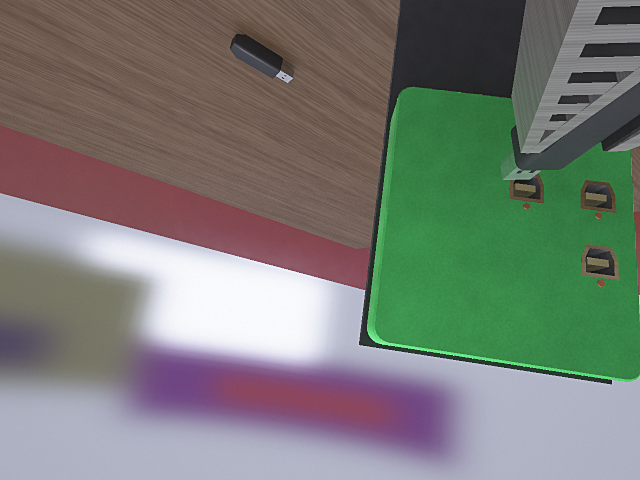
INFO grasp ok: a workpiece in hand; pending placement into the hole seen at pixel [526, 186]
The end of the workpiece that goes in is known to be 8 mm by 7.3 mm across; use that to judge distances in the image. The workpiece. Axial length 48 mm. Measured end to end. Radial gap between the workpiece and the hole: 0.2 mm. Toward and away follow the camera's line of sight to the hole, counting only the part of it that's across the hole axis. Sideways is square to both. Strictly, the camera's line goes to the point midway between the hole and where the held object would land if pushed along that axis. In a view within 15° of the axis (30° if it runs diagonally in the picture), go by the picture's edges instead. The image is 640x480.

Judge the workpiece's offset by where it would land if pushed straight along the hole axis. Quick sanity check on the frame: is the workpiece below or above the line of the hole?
Above

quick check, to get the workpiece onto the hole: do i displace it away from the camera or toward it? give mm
away from the camera, 6.2 mm

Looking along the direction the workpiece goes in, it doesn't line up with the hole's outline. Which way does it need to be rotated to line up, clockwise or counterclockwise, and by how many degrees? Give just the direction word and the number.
clockwise 10
